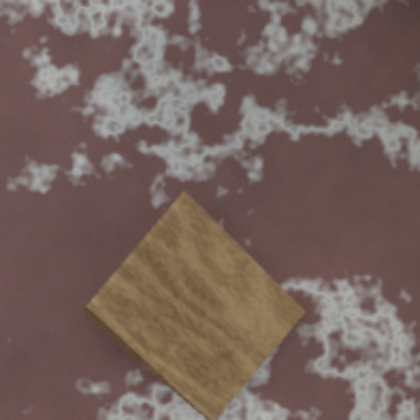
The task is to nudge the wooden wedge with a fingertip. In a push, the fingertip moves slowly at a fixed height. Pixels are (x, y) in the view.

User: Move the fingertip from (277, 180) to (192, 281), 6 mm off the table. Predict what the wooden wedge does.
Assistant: It slides along with almost no turn.
